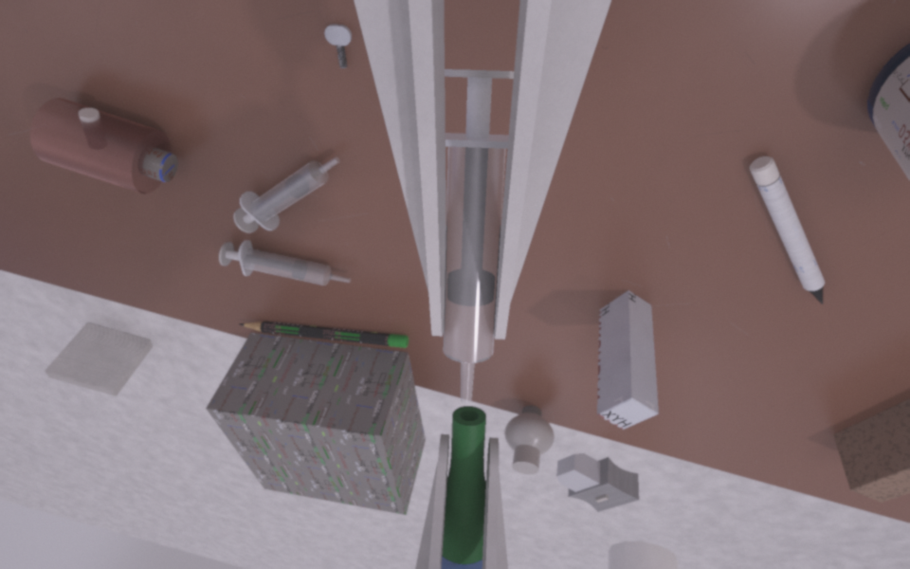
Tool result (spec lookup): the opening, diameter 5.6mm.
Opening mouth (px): [469, 415]
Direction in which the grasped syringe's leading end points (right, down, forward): [-0.03, 0.93, 0.36]
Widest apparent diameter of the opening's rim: 19 px
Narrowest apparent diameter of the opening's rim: 11 px
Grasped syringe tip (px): [466, 400]
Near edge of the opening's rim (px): [469, 421]
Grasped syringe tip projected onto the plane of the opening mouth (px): [465, 411]
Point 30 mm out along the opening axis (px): [473, 322]

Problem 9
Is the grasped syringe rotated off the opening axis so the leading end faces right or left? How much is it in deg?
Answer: 0 deg

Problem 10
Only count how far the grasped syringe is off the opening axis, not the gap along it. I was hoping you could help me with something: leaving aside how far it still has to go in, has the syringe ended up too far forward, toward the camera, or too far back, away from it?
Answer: back

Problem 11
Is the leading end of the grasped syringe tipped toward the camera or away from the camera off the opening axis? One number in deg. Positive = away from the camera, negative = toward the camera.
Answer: 0
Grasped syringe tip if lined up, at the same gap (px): [469, 404]
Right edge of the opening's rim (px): [478, 416]
